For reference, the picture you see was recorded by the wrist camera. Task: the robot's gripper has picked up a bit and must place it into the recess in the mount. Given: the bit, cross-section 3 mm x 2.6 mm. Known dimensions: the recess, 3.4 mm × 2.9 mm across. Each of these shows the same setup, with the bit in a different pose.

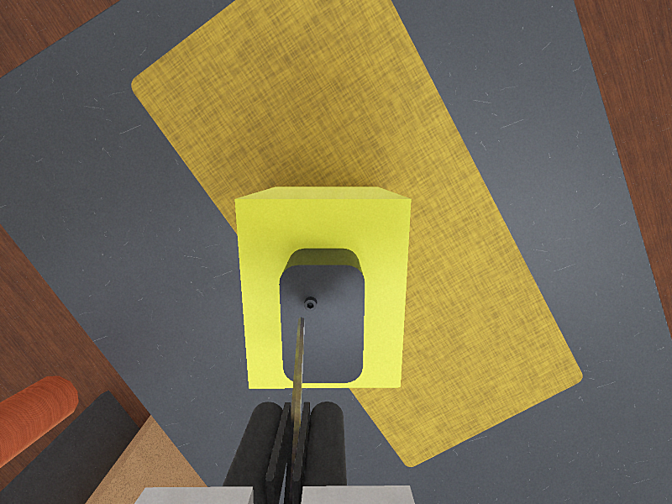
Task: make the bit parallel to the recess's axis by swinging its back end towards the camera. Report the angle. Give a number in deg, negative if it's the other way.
5
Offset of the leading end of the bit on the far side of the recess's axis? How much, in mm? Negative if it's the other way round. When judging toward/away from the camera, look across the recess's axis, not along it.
3.1
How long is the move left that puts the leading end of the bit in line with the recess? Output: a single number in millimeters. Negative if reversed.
-2.7
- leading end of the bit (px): (301,319)
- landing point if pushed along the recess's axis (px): (303,310)
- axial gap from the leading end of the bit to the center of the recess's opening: 9.4 mm

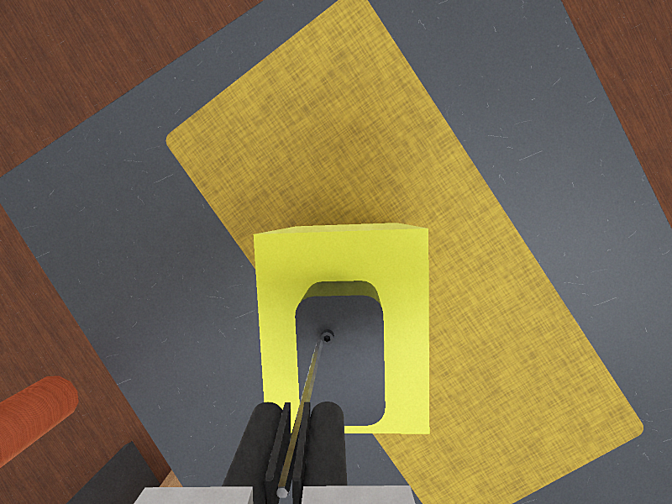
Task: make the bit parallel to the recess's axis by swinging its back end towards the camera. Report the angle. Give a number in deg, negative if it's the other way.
2
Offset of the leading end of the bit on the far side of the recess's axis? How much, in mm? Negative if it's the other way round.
2.2
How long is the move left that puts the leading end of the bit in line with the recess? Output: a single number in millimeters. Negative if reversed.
-2.7
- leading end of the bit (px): (319,342)
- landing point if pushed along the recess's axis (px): (320,341)
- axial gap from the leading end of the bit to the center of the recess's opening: 0.7 mm

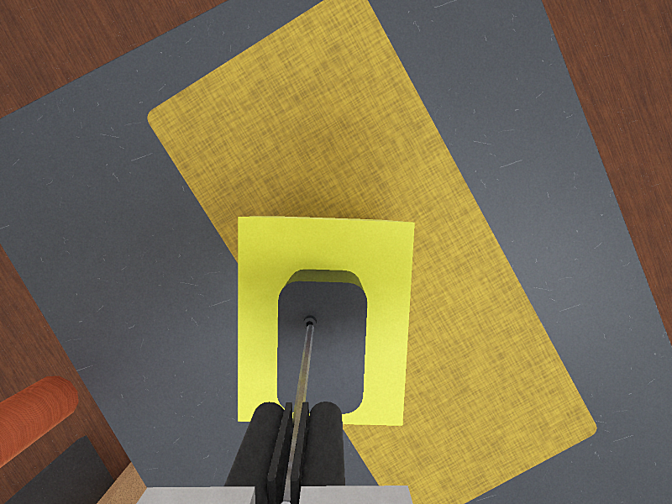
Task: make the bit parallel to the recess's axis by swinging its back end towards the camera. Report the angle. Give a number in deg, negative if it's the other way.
10
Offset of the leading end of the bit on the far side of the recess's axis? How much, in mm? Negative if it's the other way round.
1.1
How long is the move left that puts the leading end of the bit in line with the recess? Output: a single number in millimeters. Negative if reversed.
0.6
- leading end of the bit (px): (310,327)
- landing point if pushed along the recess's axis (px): (310,326)
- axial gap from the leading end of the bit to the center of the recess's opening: 0.4 mm

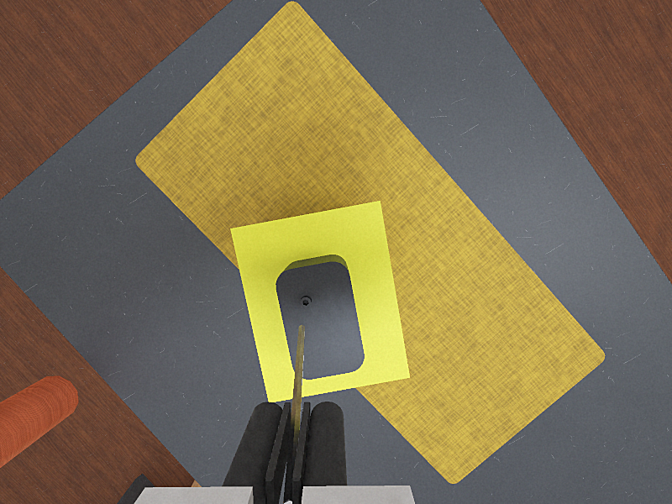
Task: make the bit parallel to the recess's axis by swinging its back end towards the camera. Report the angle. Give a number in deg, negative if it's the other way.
8
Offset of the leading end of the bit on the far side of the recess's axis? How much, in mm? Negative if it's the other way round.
3.2
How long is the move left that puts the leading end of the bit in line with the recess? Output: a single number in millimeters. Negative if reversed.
1.7
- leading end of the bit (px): (301,327)
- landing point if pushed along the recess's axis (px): (307,309)
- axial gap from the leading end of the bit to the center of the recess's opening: 27.7 mm

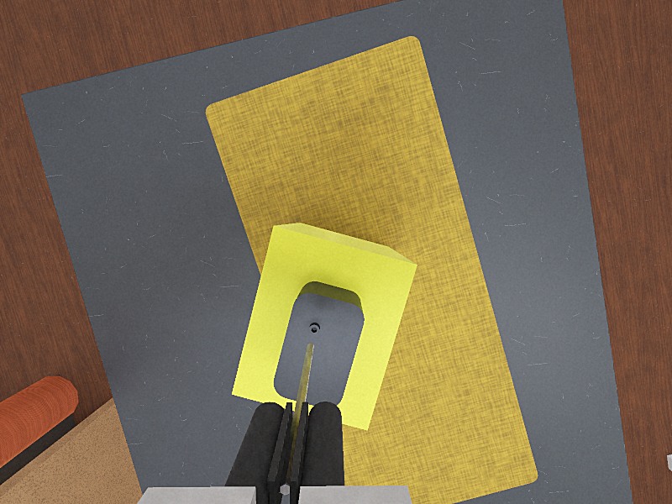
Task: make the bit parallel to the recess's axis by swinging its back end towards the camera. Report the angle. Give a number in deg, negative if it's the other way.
0
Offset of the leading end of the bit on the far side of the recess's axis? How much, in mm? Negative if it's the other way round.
-3.5
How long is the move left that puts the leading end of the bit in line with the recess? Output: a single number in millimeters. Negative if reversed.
0.2
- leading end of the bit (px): (310,345)
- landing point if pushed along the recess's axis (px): (316,323)
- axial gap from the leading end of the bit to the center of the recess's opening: 29.8 mm

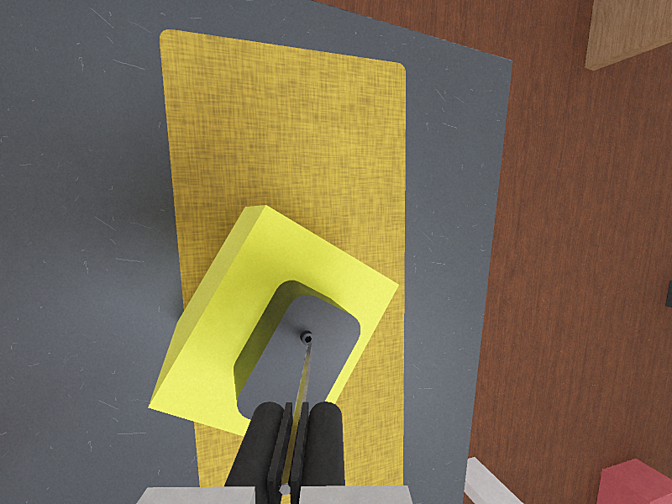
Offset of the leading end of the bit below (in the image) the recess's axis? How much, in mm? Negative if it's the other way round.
1.7
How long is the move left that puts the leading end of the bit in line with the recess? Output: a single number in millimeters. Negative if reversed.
0.1
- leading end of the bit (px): (310,345)
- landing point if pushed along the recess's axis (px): (308,342)
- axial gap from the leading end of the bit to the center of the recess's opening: 3.4 mm

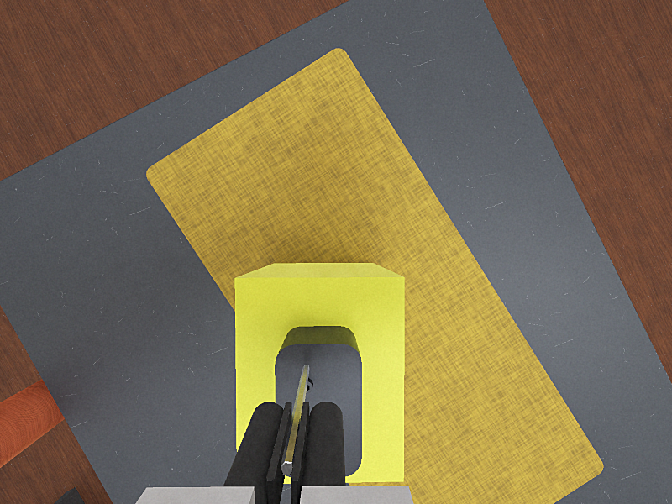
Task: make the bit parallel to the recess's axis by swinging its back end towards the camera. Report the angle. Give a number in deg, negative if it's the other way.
-6
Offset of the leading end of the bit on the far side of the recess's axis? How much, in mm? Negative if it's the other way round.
-9.2
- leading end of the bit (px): (306,367)
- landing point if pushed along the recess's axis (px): (306,367)
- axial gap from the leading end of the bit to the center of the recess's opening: 1.1 mm

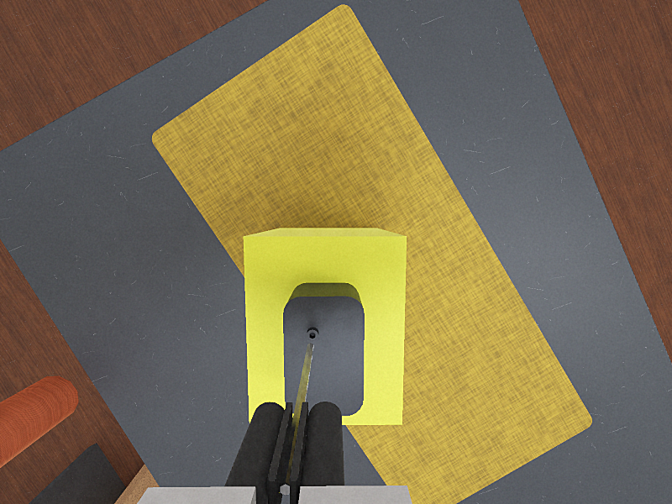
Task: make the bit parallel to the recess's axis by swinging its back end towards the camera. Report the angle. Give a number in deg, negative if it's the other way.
0
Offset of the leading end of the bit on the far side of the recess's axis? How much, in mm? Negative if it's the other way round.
0.0
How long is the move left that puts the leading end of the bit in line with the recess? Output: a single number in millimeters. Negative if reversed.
0.0
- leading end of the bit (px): (310,345)
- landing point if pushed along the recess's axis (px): (312,335)
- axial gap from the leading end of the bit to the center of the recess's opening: 12.4 mm
